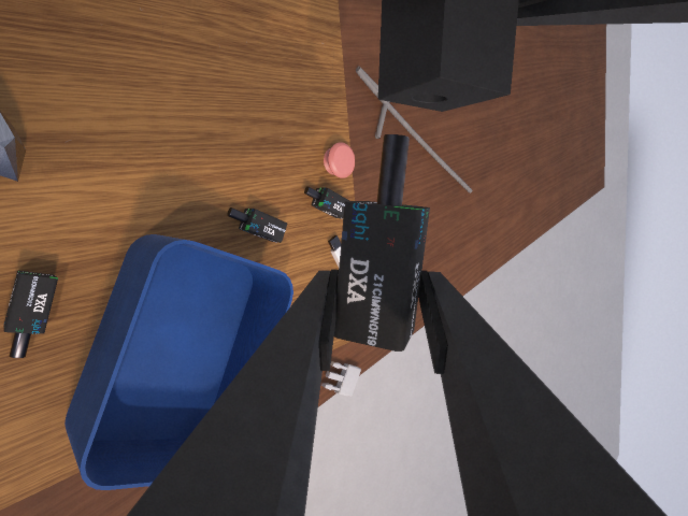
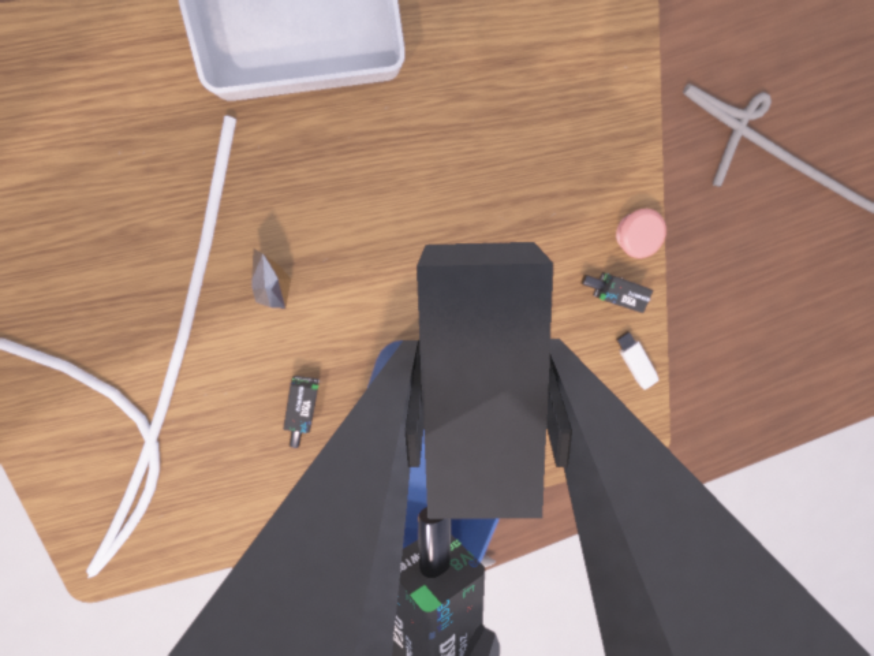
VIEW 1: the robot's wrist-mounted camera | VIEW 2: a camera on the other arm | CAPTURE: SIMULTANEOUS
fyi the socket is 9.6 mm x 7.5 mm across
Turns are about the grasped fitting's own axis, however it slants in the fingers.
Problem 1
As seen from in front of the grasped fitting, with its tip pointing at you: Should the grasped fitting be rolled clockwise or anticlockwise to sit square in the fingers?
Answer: Anticlockwise
